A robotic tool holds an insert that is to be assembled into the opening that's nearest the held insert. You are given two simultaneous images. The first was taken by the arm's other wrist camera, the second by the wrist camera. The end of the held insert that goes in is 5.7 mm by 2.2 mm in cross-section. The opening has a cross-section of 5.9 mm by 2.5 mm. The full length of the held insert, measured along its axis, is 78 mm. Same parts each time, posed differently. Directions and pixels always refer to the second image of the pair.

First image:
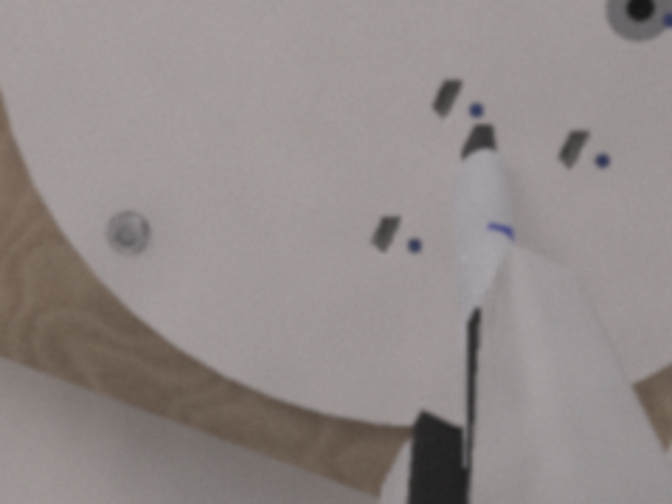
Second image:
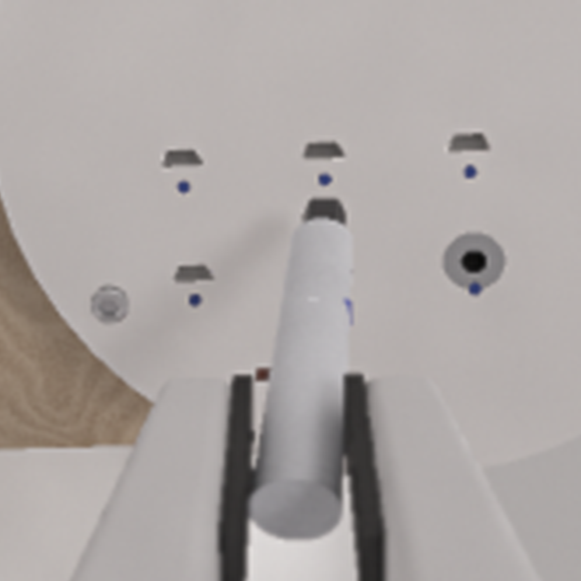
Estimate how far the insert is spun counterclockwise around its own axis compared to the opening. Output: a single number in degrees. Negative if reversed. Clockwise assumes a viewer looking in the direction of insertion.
-3.0
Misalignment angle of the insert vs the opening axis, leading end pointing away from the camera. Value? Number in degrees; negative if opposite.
1.5
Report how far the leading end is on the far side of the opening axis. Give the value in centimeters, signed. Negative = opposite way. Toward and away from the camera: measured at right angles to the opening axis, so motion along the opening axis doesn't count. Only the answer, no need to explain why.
0.29
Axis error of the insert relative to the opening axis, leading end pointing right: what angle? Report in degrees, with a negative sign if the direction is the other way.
0.5

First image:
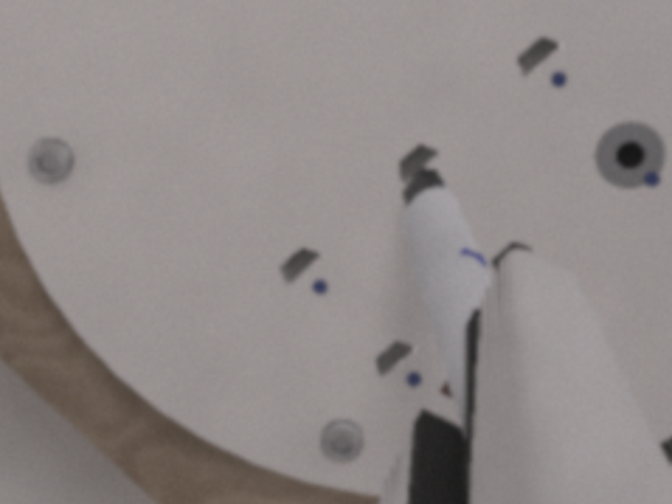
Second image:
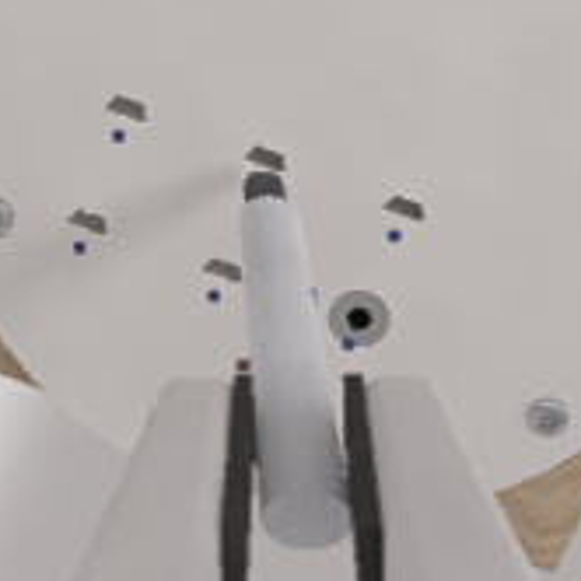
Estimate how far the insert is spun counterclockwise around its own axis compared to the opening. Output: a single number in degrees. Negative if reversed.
13.4
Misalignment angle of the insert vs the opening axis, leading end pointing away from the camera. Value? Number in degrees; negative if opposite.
-1.1
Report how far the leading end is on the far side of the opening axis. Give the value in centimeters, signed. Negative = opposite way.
0.00
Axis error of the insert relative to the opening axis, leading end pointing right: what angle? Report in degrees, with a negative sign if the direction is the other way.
-5.4

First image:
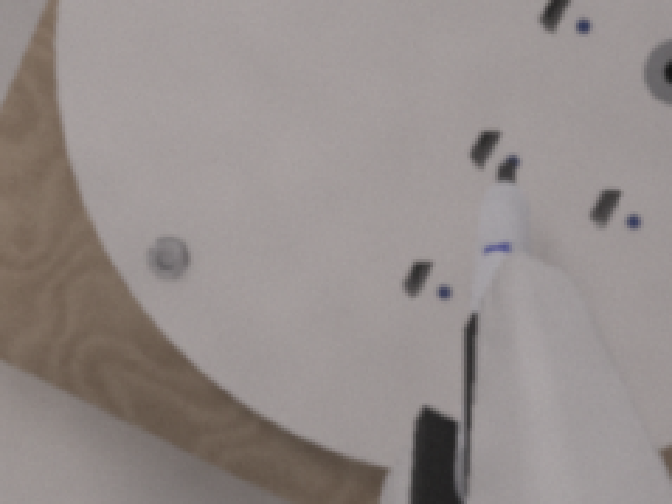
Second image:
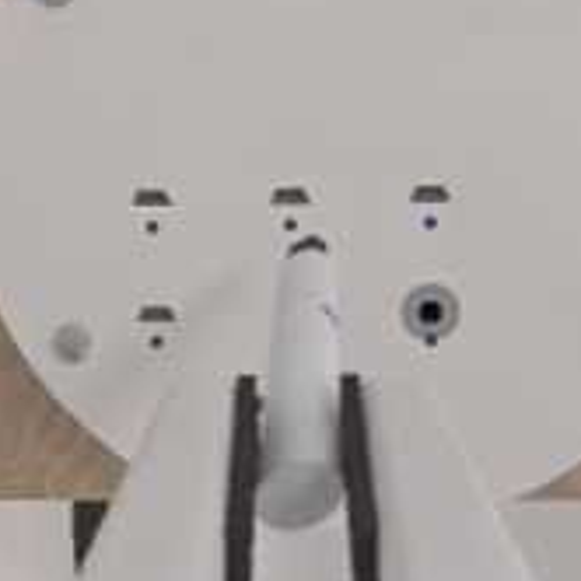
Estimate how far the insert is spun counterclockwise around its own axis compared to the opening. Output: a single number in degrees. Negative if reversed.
27.6
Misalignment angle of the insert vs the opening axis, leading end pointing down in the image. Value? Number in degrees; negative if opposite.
0.0
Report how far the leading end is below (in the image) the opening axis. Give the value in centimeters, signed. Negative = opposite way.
0.24
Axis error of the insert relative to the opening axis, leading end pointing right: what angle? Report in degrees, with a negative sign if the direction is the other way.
1.1
